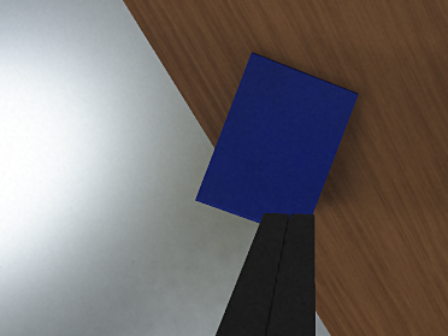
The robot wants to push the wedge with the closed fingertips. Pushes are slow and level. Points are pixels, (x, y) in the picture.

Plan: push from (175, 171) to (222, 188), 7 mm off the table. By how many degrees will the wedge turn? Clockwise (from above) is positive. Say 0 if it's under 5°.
-14
